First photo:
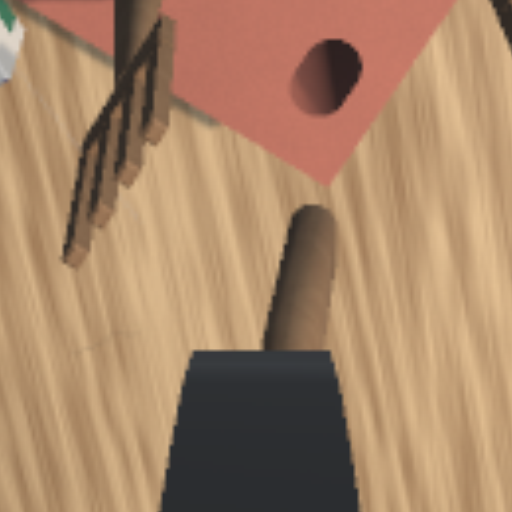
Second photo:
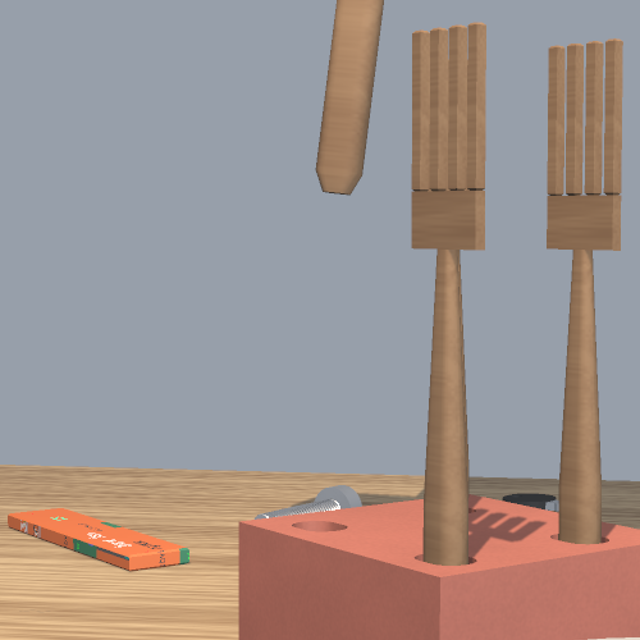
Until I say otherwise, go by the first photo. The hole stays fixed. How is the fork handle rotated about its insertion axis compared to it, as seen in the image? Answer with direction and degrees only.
counterclockwise 34 degrees
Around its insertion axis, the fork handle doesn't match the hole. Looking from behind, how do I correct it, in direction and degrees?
Clockwise by 34°
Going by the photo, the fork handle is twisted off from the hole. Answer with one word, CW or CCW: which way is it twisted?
CCW
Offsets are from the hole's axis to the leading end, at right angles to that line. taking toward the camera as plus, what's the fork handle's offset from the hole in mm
+2 mm
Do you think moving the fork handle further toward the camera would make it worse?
Yes
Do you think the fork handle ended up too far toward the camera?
Yes
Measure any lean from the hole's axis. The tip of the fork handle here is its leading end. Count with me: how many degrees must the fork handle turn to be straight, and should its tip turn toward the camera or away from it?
6 degrees, toward the camera.
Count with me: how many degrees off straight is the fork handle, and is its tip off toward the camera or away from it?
6 degrees, away from the camera.
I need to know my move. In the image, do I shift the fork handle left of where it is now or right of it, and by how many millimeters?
Right of it, 4 mm
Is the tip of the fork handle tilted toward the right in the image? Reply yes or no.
yes
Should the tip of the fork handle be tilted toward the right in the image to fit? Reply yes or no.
no
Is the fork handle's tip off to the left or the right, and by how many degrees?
The right, 5°
